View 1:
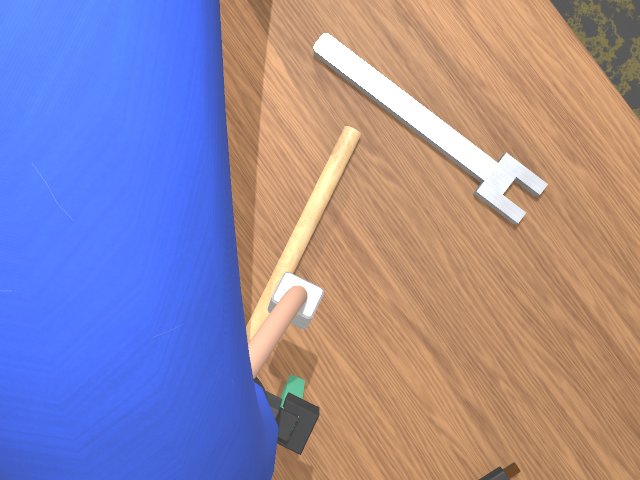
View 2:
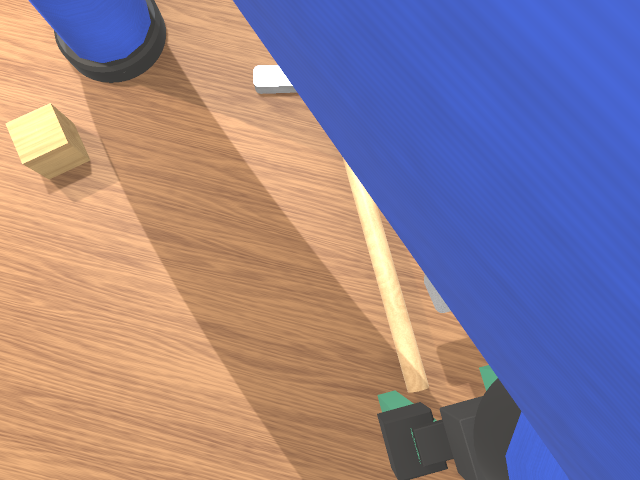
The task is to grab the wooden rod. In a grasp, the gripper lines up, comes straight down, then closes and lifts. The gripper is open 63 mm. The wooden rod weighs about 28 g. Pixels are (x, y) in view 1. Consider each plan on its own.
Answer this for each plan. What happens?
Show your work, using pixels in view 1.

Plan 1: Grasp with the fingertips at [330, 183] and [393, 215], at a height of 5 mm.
Way in: a finger hits the wooden rod at [324, 187].
Answer: A finger hits the wooden rod on the way in.

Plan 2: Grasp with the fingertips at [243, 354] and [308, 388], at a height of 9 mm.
Way in: a finger hits the wooden rod at [246, 346].
Answer: A finger hits the wooden rod on the way in.

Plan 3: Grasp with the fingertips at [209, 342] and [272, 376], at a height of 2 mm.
Way in: clear.
The fingers overlap it by 14 mm from their tips.
Width at the pads: 16 mm
Once gripped, the pads press on it head-on.
Weight: about 28 g
Center of mass: [298, 241], 109 mm horizontally from the middle of where it's gripped
The pads can hold that.
Answer: It's held firmly, and lifts cleanly.

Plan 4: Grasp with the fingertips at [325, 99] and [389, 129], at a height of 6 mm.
Way in: clear.
Between the pads: nothing. They close 7 mm to the side of it.
Answer: The fingers miss it, and close on air.

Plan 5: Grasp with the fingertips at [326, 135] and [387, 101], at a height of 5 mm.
Way in: a finger hits the wrench at [384, 91].
Answer: A finger hits the wrench on the way in.

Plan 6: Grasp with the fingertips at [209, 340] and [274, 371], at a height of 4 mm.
Way in: clear.
The fingers overlap it by 13 mm from their tips.
Width at the pads: 15 mm
Once gripped, the pads press on it head-on.
Weight: about 28 g
Center of mass: [298, 241], 108 mm horizontally from the middle of where it's gripped
The pads can hold that.
Answer: It's held firmly, and lifts cleanly.
